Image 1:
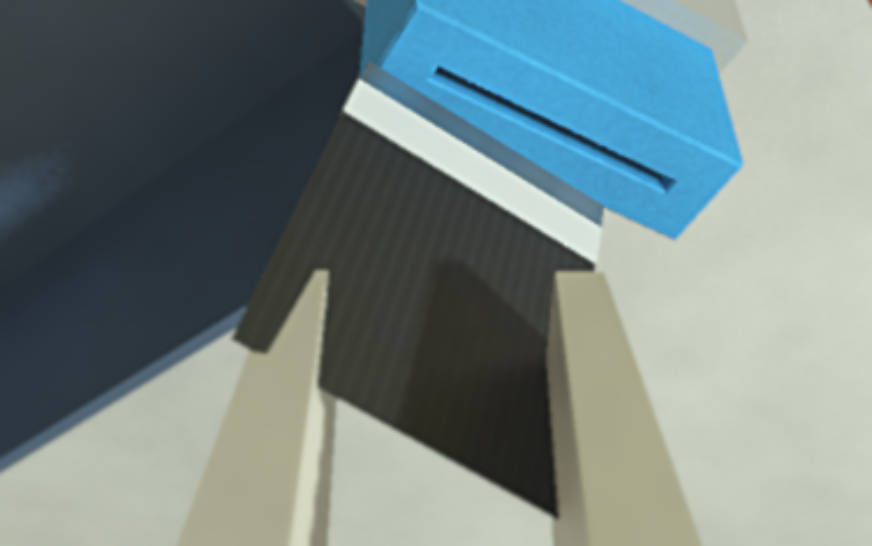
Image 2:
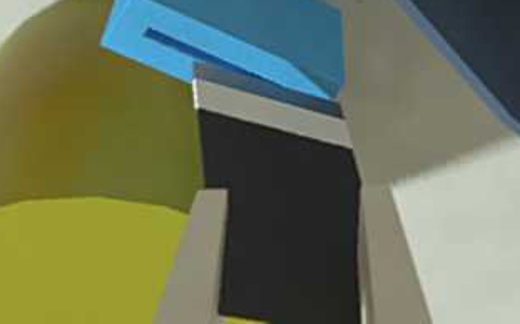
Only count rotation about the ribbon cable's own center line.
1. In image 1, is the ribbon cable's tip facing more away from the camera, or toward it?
Away
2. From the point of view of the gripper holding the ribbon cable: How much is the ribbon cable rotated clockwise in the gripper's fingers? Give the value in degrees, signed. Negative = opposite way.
30
